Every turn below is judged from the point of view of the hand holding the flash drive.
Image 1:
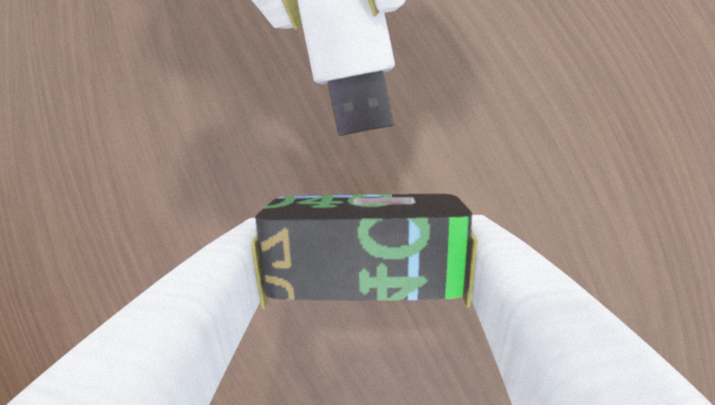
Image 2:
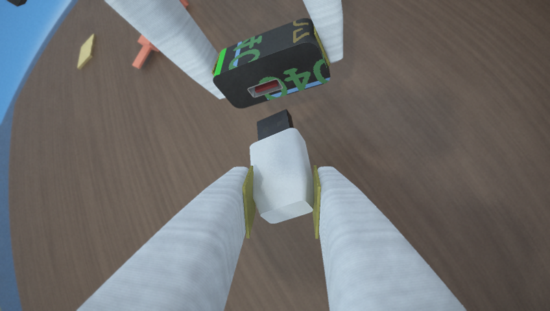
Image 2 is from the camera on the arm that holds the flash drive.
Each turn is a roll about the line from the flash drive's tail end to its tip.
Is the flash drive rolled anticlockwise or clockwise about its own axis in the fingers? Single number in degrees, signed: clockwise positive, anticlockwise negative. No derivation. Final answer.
-24
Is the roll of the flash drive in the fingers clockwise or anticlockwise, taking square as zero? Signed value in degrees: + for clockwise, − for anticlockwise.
-24
